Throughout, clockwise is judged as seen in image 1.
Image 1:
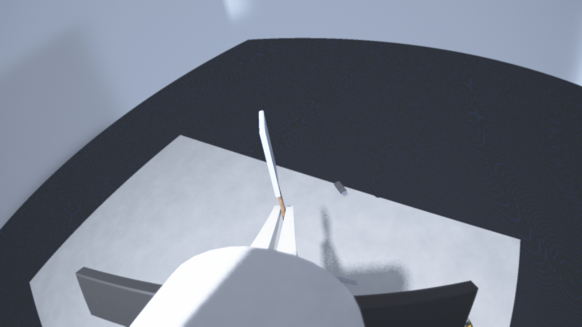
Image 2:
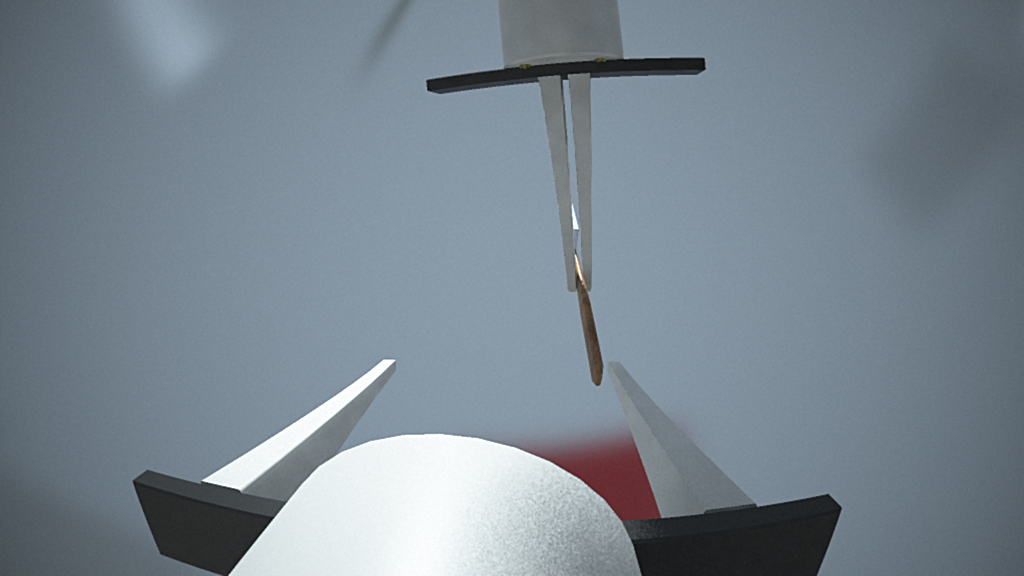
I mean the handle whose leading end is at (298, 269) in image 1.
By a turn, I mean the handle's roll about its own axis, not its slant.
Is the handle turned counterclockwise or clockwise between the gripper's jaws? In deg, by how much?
Counterclockwise, 9°
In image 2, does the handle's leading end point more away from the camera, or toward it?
Toward
